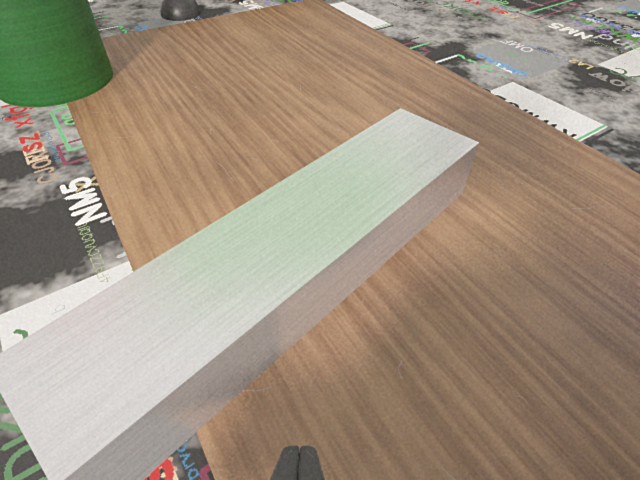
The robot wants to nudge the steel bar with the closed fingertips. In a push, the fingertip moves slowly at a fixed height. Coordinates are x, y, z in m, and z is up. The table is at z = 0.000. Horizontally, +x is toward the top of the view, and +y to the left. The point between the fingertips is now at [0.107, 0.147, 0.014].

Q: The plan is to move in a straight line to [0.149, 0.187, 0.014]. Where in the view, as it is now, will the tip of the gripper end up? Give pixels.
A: [183, 316]

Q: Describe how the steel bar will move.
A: It slides, and turns clockwise by about 15° (seen from above).
